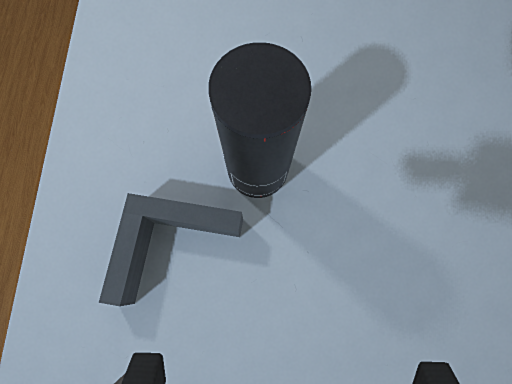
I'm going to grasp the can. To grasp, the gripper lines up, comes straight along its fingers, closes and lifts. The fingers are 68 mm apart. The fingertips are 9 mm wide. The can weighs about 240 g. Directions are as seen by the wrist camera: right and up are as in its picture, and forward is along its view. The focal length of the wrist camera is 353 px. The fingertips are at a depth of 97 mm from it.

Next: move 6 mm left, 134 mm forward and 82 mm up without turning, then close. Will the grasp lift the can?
Yes

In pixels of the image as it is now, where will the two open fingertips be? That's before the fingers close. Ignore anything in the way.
(208, 139) and (312, 142)

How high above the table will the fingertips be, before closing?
81 mm

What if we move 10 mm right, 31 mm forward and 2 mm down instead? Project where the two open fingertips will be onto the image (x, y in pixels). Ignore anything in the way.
(213, 329) and (401, 335)
